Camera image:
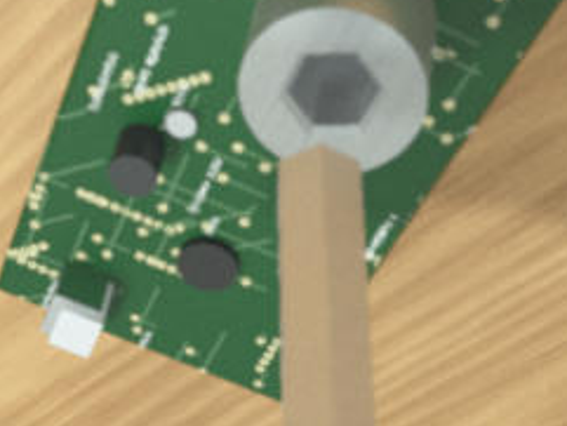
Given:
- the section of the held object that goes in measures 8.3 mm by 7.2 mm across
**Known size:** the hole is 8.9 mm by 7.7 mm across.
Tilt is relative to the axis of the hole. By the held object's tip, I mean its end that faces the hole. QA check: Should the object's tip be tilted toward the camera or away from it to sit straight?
The tip should be tilted 3° away from the camera.

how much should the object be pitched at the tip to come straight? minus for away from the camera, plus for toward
-3°

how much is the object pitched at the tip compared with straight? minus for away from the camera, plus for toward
+3°

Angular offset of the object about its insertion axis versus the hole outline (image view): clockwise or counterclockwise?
counterclockwise

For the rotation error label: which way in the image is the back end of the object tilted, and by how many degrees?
Right, 9°

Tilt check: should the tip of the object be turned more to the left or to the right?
right
